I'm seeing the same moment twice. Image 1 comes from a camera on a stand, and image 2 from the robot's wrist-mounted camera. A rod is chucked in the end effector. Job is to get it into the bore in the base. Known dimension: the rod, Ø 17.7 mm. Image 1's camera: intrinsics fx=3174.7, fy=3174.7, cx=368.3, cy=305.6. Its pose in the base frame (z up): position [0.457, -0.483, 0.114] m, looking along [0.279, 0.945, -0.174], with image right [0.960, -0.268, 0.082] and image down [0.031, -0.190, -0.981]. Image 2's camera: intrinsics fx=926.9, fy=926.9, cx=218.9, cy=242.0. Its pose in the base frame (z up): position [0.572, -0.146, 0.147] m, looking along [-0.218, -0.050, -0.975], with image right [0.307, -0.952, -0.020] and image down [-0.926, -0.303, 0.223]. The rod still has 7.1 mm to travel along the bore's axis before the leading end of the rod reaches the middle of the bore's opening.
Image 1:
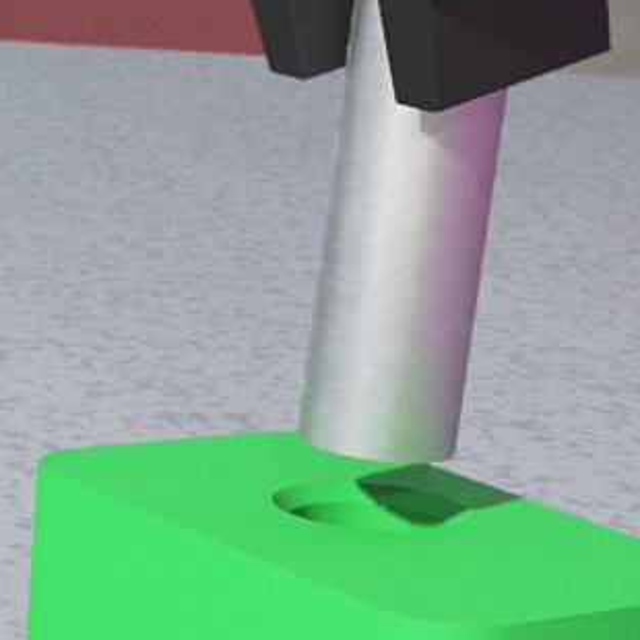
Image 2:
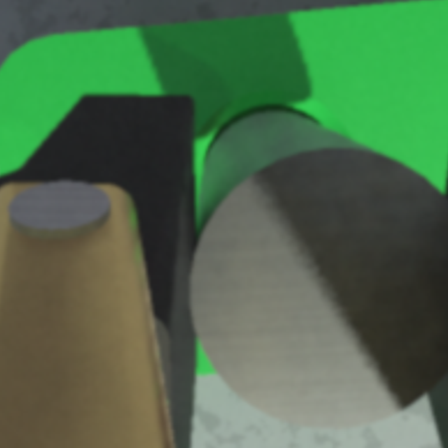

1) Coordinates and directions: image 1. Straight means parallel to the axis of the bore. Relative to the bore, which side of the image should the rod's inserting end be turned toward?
Right
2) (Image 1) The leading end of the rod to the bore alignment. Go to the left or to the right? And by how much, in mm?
0 mm
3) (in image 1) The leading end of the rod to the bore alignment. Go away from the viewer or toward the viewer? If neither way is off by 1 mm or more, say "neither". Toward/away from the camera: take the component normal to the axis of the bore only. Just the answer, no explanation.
neither
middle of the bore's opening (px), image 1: x=370, y=505
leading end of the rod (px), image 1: x=375, y=442
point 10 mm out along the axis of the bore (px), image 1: x=377, y=417
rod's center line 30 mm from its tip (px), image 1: x=413, y=175
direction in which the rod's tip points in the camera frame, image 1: [-0.14, 0.98, 0.17]
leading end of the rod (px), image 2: x=274, y=186
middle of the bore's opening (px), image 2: x=272, y=177
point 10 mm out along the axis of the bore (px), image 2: x=275, y=190
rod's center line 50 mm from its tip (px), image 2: x=325, y=277
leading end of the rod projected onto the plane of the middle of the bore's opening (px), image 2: x=272, y=177
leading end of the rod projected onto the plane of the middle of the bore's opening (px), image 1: x=370, y=505
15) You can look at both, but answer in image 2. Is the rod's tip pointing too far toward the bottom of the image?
Yes
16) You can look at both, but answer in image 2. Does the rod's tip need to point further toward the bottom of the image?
No
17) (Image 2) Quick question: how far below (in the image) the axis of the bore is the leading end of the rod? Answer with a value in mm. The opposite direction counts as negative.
0
